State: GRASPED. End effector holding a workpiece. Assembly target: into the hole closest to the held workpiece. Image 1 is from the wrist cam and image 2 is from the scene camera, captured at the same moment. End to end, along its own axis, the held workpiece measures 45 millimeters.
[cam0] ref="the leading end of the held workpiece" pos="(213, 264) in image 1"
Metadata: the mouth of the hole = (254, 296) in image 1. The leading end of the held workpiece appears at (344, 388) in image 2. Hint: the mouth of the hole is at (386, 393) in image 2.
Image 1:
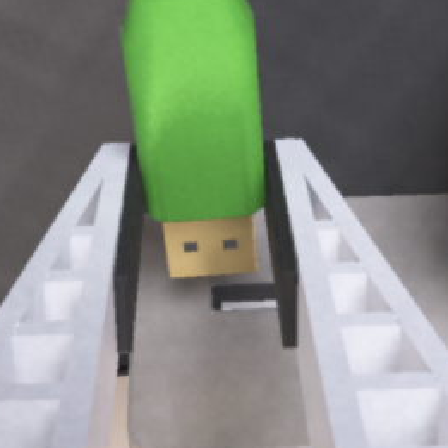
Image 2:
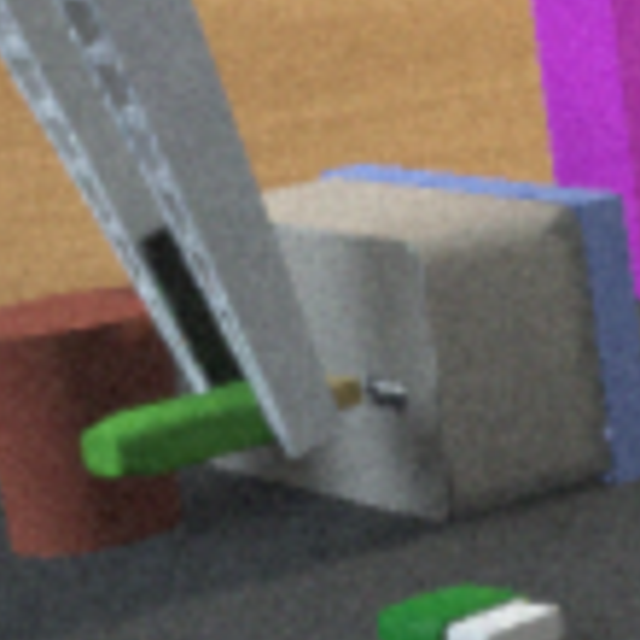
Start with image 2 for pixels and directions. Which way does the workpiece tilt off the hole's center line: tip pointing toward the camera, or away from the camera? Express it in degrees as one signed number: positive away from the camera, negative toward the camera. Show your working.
Tip at (344, 388)
30 mm back along its center line: (184, 431)
If it were straight, that would be at (180, 430)
The difference has a component of 3.7 px toward the camera
At about 2.65 px/mm, that's 3.7 / 2.65 = 1.4 mm
Its rear end leans asin(1.4 / 30) = 3° that way, so its tip points away from the camera
Answer: 3
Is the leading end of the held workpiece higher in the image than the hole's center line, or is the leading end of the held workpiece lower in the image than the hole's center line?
higher
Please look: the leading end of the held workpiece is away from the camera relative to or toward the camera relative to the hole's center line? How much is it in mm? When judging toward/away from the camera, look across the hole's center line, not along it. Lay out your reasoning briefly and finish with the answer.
Image 2: tip at (344, 388), hole at (386, 393)
Image 1: tip at (213, 264), hole at (254, 296)
Let g be the gap along the axis, d the offset away from image 2's camera, and s the offset downward in image 2
s ≈ -2.7 mm
In image 2 it looks 6.5 mm out along the axis: 0.89 g + 0.46 d = 6.5
In image 1 it looks -5.6 mm across the axis (right is positive): 0.97 d - 0.25 s = -5.6
Solving: g = 10.6 mm, d = -6.5 mm
Answer: toward, 6.5 mm
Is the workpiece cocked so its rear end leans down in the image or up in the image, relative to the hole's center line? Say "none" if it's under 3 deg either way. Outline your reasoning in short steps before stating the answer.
Tip at (344, 388)
30 mm back along its center line: (184, 431)
If it were straight, that would be at (180, 430)
The difference has a component of 1.9 px down in the image
At about 6.14 px/mm, that's 1.9 / 6.14 = 0.3 mm
Its rear end leans asin(0.3 / 30) = 1° that way, so its tip points up in the image
Answer: none
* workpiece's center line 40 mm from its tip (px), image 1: (186, 18)
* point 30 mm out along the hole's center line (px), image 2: (226, 435)
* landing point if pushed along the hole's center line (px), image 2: (399, 373)
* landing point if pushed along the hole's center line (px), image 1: (215, 318)
